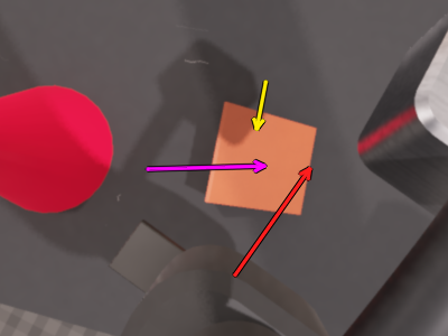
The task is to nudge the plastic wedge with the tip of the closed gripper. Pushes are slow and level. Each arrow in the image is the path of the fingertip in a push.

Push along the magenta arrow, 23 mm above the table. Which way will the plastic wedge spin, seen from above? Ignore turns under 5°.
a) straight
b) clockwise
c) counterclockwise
c
